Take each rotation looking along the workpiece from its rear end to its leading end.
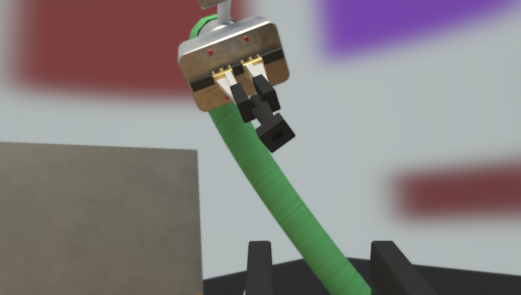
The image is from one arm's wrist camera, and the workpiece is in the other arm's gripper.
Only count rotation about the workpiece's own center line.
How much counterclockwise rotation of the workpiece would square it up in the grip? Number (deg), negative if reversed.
+17
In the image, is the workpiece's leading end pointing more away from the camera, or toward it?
toward
